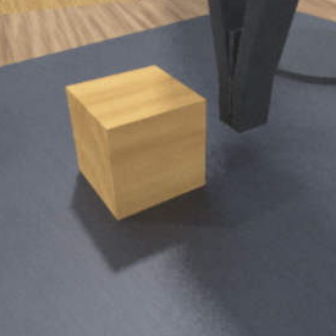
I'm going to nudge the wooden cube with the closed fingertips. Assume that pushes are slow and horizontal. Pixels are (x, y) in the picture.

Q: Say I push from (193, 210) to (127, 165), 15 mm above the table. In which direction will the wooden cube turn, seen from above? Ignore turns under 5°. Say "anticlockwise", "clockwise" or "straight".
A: clockwise
